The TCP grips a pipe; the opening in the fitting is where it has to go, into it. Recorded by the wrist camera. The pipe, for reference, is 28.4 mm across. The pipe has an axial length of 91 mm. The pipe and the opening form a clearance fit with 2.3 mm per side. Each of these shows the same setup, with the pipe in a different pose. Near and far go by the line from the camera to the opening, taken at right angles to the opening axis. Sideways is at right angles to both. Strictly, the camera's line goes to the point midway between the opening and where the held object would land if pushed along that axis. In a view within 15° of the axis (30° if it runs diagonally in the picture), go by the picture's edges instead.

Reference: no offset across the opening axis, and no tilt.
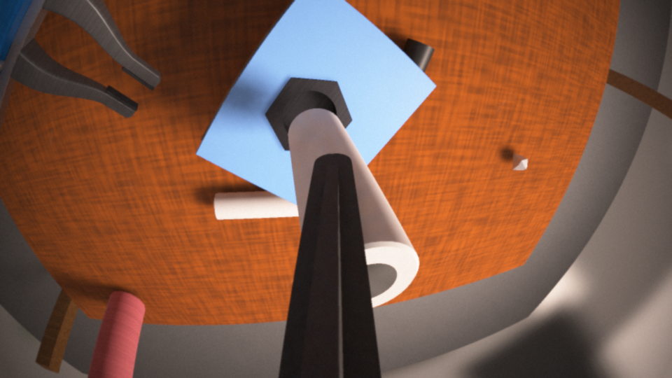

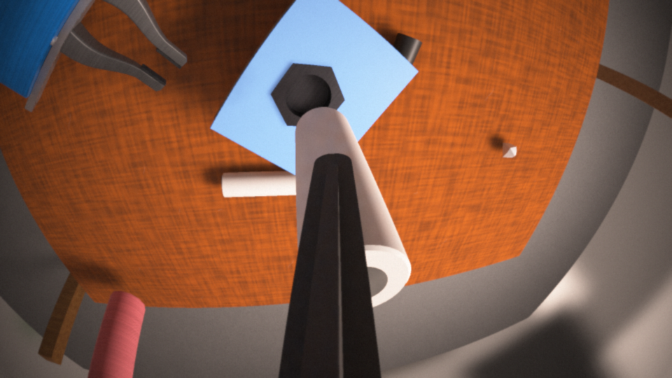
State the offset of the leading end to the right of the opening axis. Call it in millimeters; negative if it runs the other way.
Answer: 1
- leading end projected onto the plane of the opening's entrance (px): (310, 99)

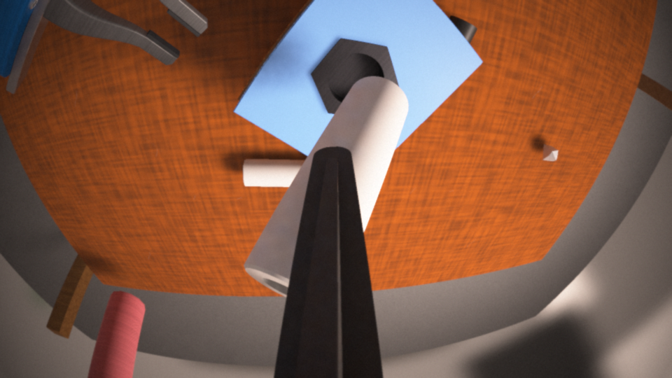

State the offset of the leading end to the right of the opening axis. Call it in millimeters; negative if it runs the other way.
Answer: 3
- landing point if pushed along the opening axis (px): (363, 80)

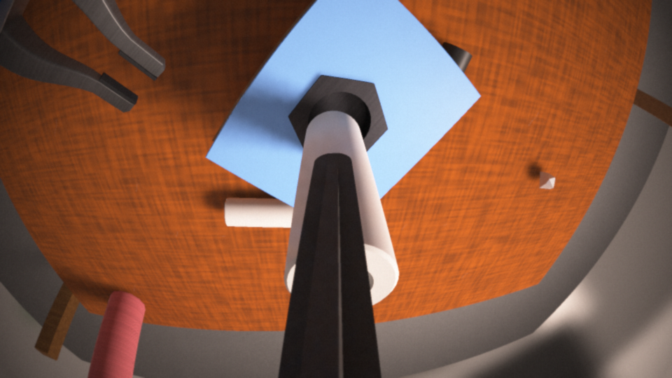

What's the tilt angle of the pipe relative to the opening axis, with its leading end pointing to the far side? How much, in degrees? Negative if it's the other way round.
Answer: 3

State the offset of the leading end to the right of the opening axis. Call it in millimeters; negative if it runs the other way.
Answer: -6
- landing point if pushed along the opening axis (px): (332, 134)

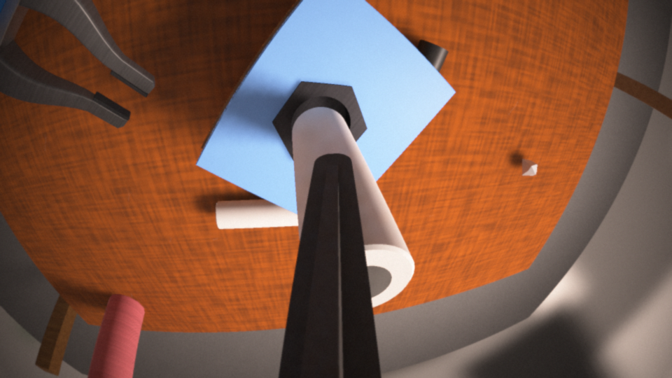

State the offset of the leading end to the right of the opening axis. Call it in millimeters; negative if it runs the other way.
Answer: -2
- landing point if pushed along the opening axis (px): (317, 125)

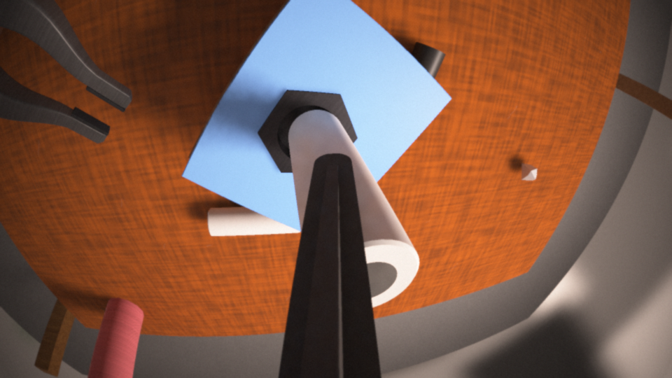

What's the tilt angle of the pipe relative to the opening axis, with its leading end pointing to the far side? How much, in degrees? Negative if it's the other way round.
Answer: 1

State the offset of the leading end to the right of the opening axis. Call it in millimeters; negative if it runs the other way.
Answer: 3
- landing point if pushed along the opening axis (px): (315, 134)

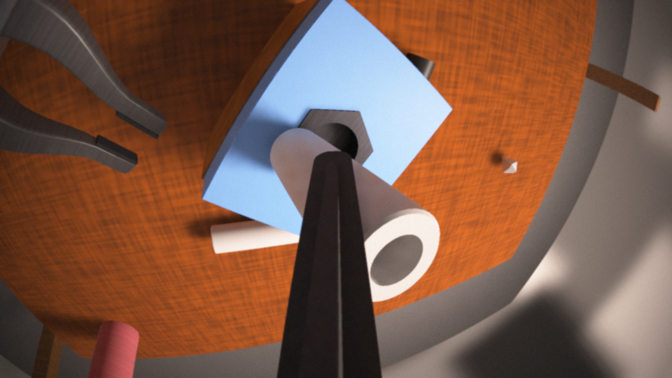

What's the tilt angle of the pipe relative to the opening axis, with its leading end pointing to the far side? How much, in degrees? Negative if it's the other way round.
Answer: 6

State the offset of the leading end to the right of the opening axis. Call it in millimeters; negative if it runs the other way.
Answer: -16
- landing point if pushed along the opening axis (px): (296, 152)

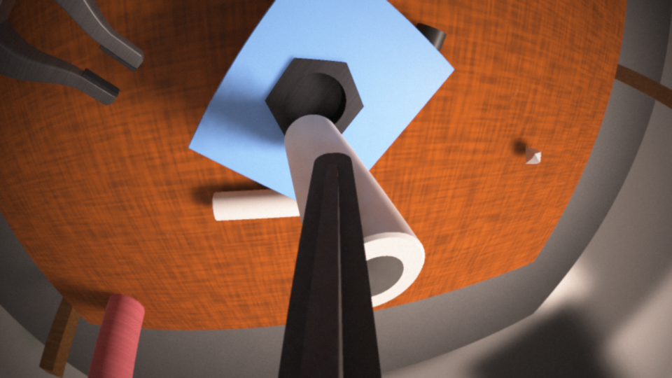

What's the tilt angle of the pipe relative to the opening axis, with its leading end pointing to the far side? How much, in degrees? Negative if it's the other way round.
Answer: 2

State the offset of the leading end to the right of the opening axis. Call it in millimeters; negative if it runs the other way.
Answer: -9
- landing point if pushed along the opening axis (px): (309, 132)
